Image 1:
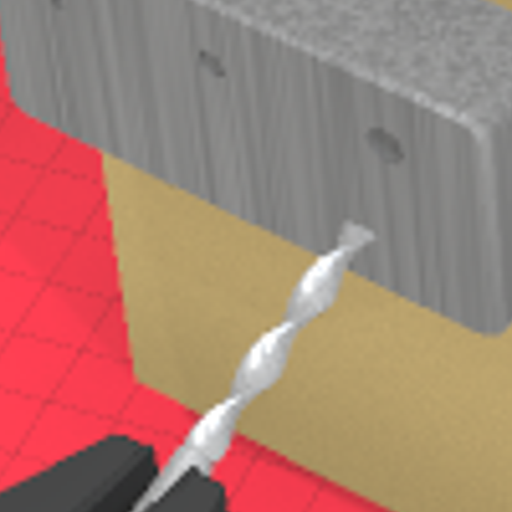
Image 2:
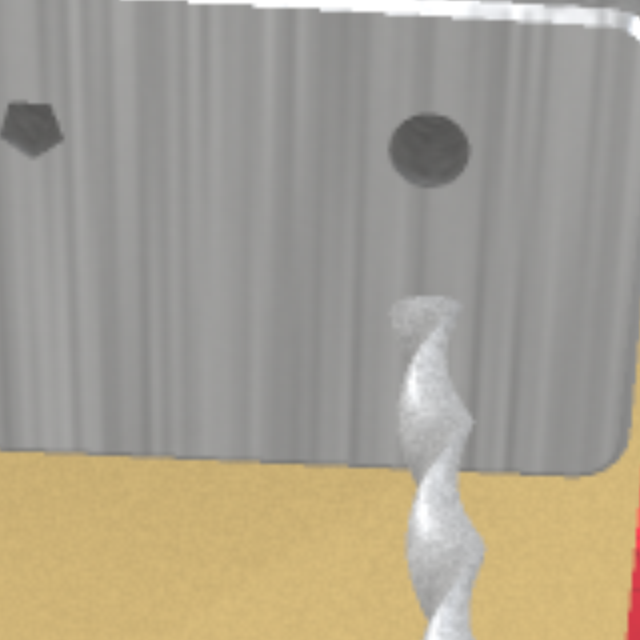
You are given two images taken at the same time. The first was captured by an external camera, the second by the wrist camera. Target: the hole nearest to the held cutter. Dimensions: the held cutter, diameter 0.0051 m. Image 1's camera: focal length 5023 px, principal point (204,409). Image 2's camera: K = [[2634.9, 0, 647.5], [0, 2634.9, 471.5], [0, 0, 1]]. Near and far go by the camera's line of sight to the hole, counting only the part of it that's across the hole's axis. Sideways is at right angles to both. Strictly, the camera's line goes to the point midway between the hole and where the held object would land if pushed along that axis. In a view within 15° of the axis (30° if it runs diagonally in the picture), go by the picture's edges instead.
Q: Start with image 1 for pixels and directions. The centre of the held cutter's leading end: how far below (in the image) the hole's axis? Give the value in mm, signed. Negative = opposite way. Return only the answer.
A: 5
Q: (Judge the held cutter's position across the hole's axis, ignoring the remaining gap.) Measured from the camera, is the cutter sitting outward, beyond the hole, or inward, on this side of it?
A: Outward
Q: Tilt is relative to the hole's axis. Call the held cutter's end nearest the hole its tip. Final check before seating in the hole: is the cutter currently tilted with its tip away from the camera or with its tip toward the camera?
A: It is tilted with its tip 5° toward the camera.
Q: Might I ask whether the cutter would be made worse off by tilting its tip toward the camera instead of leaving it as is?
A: Yes
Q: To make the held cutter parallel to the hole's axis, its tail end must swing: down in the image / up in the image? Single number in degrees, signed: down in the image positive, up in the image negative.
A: -9
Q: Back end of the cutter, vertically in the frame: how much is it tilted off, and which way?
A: 9°, down
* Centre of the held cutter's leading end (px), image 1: (359,231)
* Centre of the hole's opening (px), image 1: (385,146)
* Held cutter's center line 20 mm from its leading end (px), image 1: (275,348)
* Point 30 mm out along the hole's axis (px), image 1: (236,288)
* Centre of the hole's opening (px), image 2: (429,151)
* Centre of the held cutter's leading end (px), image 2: (426,308)
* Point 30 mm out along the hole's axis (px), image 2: (418,354)
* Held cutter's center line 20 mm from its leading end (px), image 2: (441,495)
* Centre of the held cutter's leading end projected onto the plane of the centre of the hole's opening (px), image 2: (428,265)
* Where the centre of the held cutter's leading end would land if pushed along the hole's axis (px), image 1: (392,199)
